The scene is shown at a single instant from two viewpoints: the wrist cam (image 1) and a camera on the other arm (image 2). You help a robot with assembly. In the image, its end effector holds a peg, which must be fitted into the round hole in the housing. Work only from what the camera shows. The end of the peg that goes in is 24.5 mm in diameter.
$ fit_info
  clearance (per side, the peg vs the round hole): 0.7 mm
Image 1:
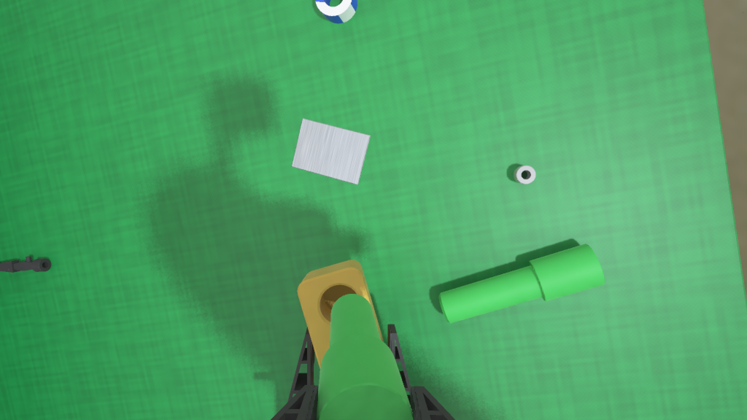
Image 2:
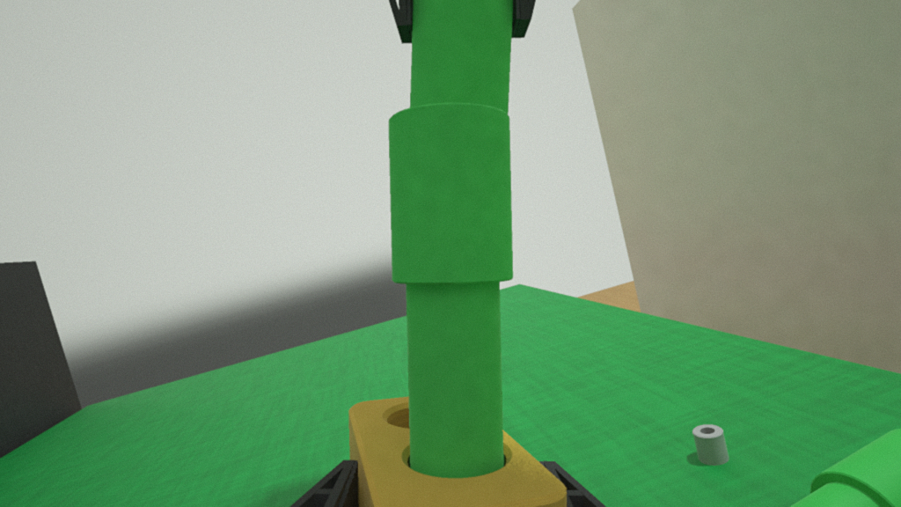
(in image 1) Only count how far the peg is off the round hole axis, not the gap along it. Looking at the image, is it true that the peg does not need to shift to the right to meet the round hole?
Yes
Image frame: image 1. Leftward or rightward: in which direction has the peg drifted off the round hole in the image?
Rightward
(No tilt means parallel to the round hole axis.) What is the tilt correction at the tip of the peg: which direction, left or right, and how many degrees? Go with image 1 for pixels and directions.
Right, 3°
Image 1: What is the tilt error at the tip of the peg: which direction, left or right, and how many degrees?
Left, 3°
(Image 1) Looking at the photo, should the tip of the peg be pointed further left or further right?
It should be pointed further right.
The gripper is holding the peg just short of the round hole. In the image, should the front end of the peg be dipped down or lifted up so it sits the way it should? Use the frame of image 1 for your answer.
down
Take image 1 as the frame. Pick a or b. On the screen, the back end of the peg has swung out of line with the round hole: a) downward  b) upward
a
